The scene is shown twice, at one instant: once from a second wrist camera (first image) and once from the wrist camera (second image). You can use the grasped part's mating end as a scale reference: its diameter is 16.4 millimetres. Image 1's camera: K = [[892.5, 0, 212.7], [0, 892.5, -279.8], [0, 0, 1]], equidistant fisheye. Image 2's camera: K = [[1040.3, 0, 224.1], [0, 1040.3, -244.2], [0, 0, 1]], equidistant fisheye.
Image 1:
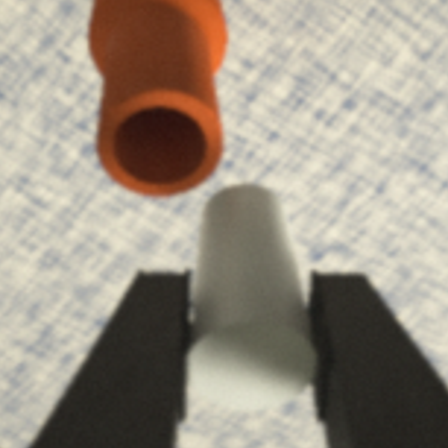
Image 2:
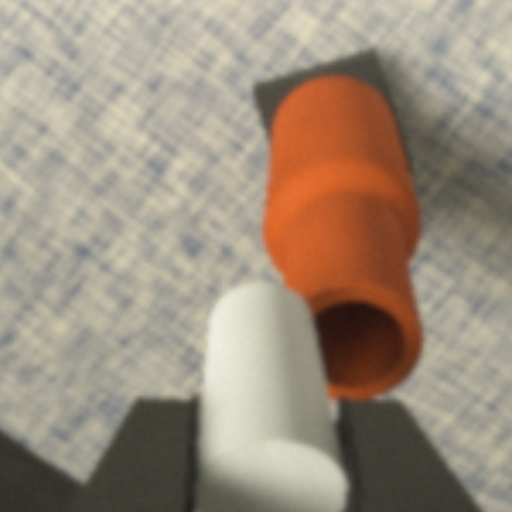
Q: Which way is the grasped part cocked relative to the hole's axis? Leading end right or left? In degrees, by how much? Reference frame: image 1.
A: right, 3.8 deg
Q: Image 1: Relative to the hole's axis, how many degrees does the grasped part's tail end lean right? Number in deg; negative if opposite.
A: -3.8
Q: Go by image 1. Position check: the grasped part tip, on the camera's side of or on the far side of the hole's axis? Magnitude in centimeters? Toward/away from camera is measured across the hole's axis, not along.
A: far side, 1.07 cm
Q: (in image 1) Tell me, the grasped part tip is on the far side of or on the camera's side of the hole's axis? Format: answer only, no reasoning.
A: far side
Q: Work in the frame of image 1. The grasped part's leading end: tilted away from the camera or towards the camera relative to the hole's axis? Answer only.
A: away
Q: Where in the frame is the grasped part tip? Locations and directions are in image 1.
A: [244, 219]
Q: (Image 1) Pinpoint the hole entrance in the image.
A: [159, 146]
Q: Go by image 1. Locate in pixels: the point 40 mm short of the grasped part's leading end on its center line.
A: [251, 364]
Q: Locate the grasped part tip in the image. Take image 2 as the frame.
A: [261, 324]
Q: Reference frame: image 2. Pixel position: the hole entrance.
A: [352, 345]
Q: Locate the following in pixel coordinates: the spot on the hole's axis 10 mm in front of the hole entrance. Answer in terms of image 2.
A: [354, 376]
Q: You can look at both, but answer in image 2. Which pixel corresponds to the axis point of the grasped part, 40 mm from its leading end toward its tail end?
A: [270, 492]
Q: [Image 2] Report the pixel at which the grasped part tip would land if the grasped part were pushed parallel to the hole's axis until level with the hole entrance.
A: [264, 293]
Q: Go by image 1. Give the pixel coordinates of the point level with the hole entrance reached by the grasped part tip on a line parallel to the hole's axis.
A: [238, 187]
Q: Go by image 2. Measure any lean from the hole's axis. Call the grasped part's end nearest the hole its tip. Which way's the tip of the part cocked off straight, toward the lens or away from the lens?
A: Toward
